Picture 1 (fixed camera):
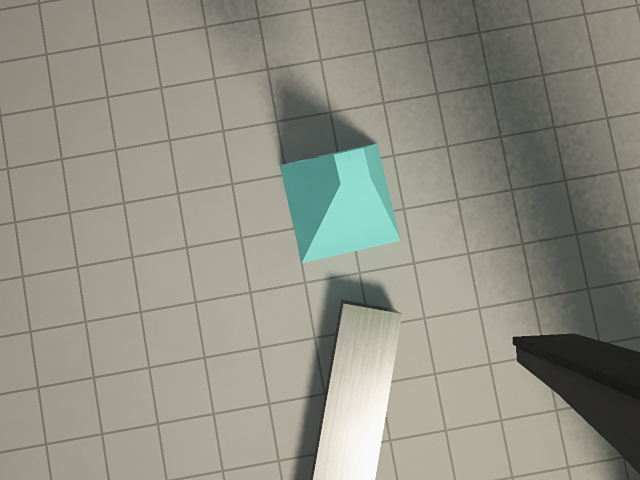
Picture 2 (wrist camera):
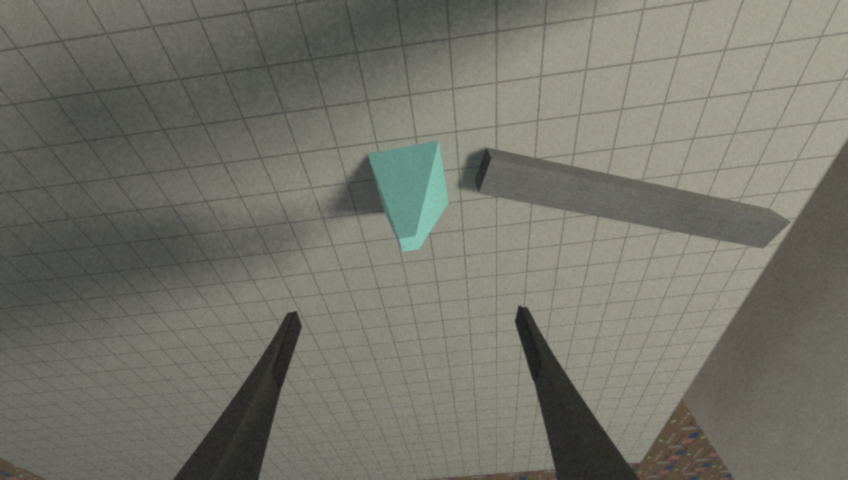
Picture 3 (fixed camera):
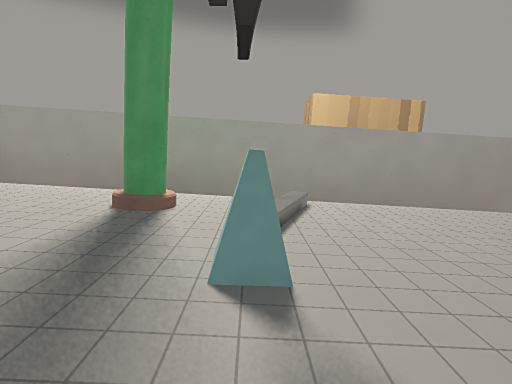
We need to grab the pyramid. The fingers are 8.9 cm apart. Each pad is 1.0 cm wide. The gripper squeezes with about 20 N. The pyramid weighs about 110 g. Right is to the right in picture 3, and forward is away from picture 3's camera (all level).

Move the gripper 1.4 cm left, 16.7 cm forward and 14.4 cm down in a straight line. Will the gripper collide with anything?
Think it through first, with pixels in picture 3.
Path of the gripper's tip: (233, 38) to (227, 200)
Height above the table: 16.6 cm to 2.2 cm
Nothing is in the way.
Answer: No
